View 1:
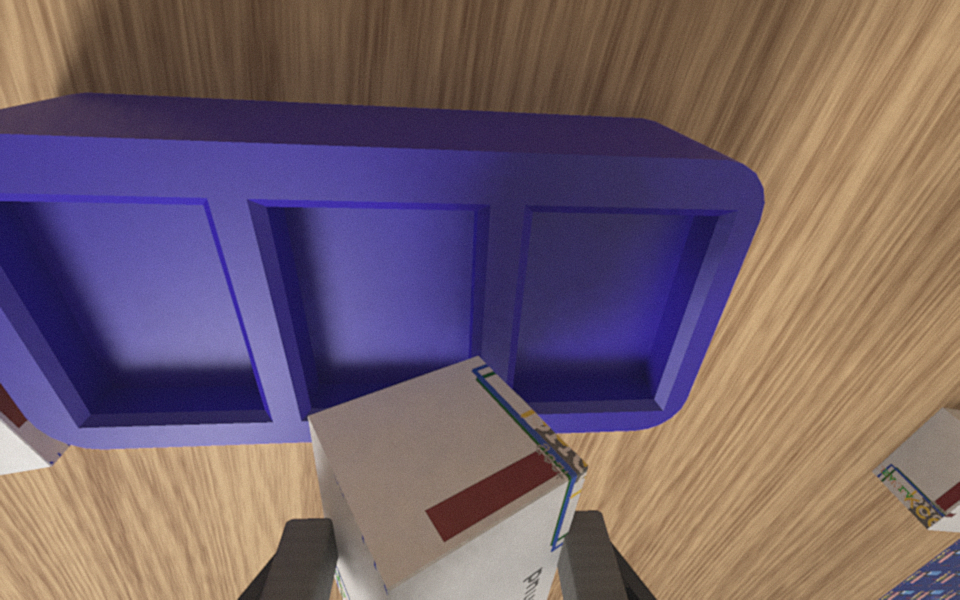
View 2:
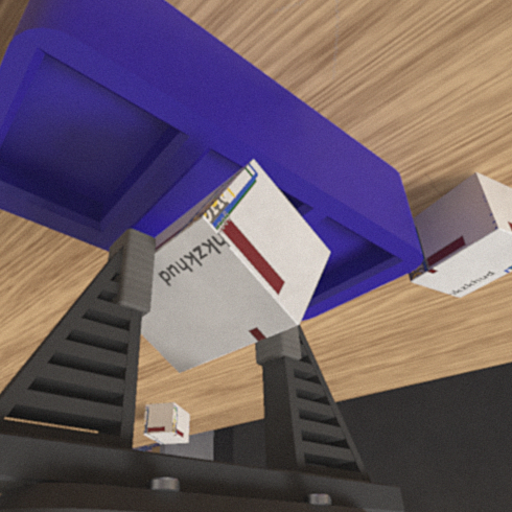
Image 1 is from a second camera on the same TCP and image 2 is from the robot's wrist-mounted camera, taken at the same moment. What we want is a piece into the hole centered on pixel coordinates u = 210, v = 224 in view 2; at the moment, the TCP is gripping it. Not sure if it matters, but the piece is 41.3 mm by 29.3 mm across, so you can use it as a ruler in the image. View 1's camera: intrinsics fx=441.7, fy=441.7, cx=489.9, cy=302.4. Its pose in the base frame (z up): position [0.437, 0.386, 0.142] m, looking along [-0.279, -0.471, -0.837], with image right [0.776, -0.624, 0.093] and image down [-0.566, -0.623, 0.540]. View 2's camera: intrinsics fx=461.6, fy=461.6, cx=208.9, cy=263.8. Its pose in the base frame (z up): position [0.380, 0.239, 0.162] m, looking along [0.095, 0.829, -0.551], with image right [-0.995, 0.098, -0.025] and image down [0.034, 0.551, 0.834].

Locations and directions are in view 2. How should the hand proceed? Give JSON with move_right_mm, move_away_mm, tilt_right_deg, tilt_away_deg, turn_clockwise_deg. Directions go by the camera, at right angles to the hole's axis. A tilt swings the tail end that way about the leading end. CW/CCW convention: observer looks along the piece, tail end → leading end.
{"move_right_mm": -7.3, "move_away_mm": 16.7, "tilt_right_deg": 23, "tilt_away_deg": 19, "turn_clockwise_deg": -3}

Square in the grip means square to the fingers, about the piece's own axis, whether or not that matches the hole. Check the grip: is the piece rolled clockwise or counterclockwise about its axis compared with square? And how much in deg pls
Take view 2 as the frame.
2.7 deg clockwise

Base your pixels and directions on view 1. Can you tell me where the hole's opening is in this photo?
(383, 327)

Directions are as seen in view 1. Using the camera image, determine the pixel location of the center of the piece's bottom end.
(402, 467)

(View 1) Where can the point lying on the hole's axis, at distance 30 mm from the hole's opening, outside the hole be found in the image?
(360, 451)

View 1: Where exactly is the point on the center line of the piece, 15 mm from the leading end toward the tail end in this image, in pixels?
(443, 533)

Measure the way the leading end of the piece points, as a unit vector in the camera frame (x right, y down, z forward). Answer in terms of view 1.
[-0.57, -0.47, 0.67]

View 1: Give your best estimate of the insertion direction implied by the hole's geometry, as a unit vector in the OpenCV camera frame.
[-0.09, -0.54, 0.84]

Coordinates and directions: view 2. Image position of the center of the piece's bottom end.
(235, 243)

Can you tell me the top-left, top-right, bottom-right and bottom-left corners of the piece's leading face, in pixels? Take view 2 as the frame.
(156, 236), (253, 158), (330, 251), (221, 307)

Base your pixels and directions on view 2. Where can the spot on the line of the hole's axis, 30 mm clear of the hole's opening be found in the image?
(208, 307)

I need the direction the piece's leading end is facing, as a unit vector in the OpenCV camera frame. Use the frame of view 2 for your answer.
[0.42, -0.55, 0.72]

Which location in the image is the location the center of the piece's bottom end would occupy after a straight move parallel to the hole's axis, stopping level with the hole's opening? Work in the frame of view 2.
(235, 189)

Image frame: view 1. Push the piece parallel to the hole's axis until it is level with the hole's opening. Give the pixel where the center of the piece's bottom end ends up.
(408, 392)
